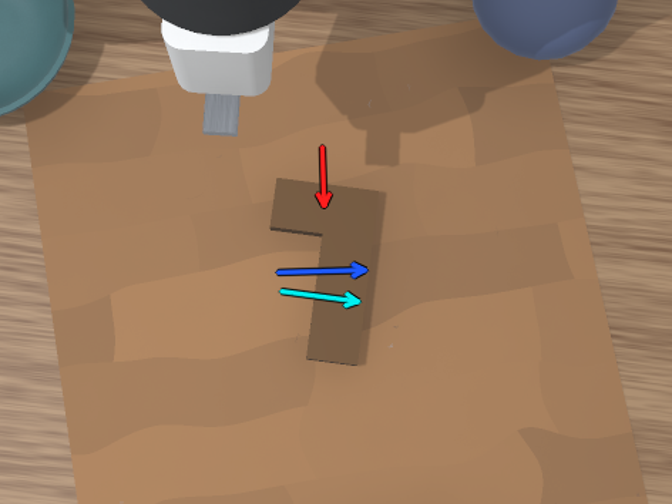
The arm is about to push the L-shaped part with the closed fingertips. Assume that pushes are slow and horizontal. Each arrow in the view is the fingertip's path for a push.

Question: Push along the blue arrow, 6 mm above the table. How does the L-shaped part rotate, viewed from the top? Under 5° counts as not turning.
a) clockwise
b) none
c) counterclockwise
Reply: c
